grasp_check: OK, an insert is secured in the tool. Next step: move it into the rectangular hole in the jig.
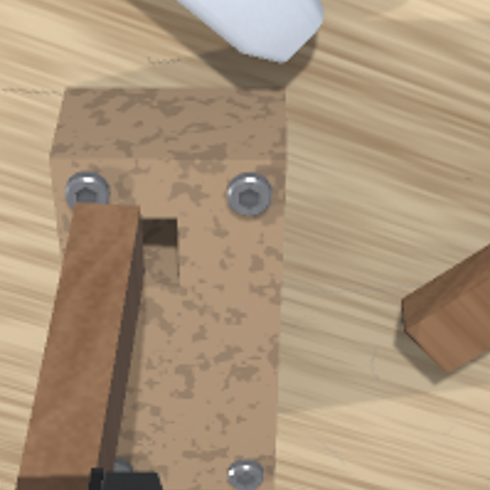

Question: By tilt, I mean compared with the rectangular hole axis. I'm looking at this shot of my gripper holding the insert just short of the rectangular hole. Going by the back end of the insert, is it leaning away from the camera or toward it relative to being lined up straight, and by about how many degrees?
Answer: Away from the camera, 11°

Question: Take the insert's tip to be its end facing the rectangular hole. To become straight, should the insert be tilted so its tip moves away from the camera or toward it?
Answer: It should be tilted so its tip moves away from the camera.

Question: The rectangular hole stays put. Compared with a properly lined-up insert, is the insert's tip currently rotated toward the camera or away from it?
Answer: The tip is rotated 11° toward the camera.

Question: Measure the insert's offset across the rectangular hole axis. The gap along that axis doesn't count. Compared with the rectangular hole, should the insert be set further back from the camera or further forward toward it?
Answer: Further back

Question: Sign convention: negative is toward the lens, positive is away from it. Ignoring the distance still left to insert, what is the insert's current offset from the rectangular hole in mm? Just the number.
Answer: -14

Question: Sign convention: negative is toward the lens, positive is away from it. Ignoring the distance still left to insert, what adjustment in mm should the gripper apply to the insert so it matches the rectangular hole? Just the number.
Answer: 14

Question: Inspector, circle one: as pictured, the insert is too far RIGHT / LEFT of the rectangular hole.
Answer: Left
